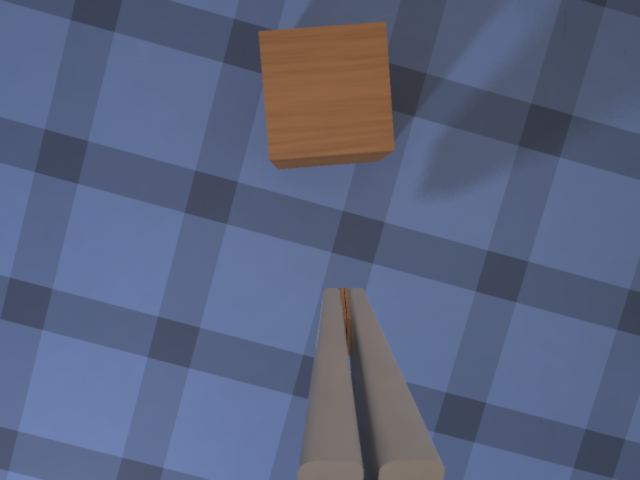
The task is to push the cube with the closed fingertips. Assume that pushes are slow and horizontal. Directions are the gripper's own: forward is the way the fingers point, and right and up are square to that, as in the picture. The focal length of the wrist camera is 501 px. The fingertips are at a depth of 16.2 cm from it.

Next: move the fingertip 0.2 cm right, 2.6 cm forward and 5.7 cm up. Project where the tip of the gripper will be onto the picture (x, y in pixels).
[349, 109]

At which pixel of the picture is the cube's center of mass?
[325, 104]

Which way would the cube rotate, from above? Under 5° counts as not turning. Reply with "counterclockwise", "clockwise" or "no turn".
counterclockwise
